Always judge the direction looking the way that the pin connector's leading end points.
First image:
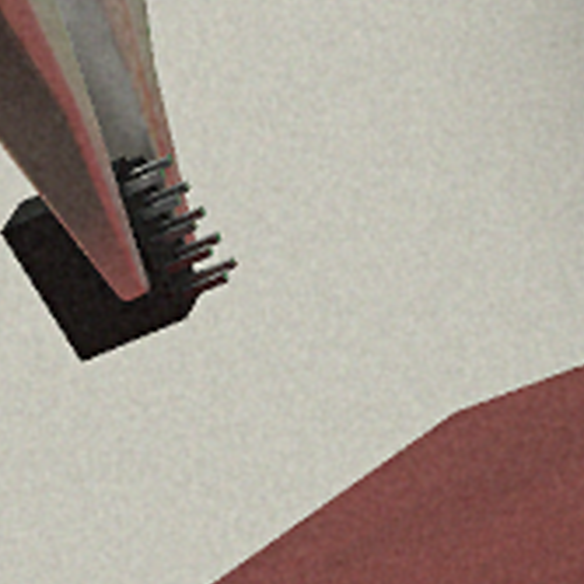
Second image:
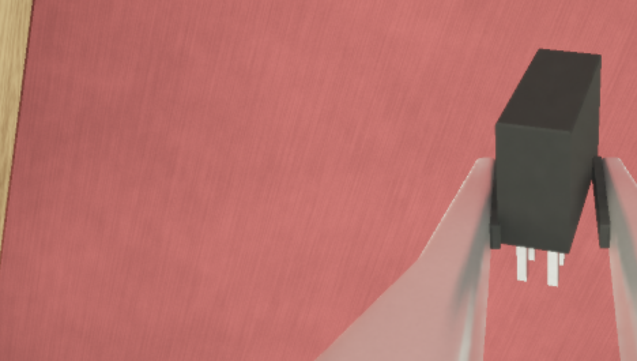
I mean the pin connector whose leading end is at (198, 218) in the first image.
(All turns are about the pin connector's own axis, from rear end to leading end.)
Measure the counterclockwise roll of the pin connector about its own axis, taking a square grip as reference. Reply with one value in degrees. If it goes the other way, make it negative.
-13.6
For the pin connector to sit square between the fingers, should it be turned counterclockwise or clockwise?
Counterclockwise
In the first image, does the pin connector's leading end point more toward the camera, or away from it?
Toward
